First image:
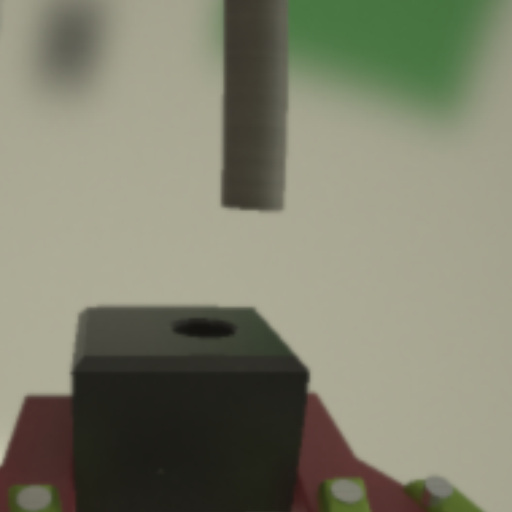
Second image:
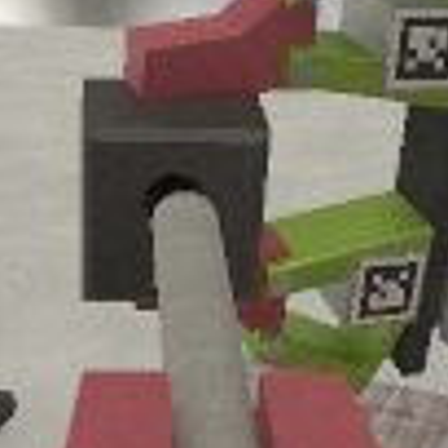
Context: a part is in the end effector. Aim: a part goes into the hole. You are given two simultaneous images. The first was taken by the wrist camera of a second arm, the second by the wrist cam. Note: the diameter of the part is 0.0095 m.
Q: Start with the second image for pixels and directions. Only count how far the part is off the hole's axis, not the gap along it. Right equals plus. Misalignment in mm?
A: 1 mm

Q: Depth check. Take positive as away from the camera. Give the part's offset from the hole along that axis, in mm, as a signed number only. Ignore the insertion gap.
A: -7

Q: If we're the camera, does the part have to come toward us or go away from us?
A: away from us
